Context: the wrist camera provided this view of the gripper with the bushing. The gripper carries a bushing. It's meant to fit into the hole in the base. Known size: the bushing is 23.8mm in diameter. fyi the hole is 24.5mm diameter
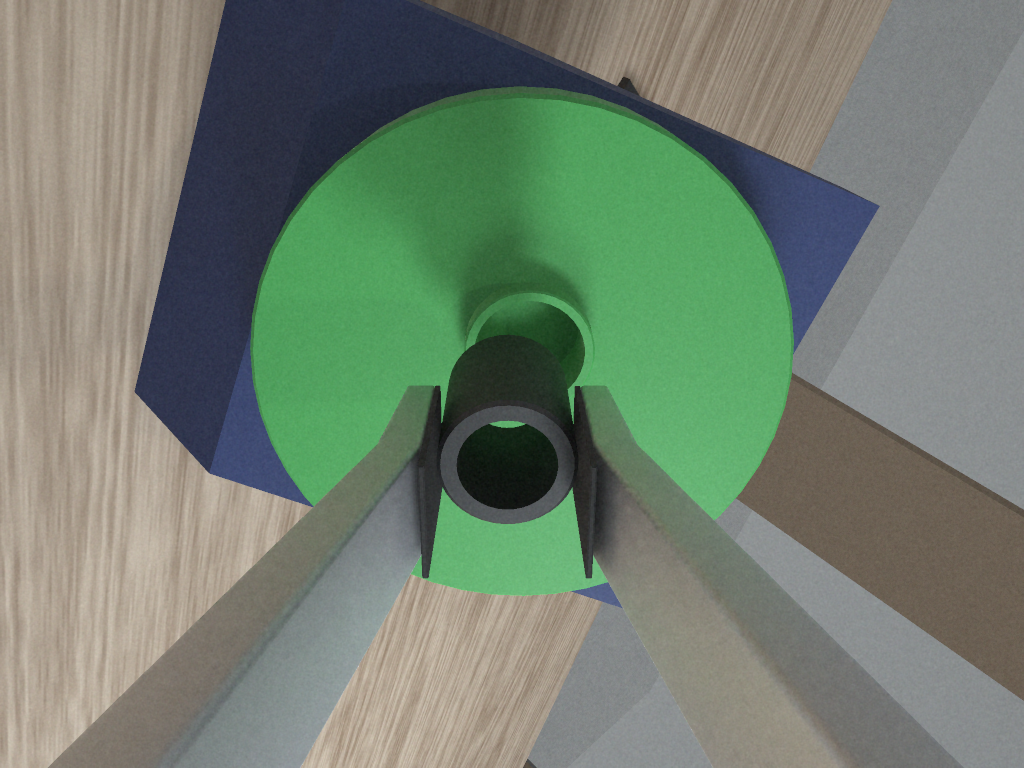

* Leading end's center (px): (507,390)
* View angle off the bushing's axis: 24 deg
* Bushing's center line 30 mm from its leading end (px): (507,464)
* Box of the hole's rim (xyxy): [474, 301, 584, 404]
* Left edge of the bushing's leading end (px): (448,392)
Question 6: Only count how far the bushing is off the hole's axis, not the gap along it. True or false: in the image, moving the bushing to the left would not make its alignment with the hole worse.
False
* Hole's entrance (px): (529,353)
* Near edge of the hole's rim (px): (528,301)
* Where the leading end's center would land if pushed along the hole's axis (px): (507,356)
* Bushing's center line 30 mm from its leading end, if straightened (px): (507,464)
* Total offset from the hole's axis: 4.8 mm
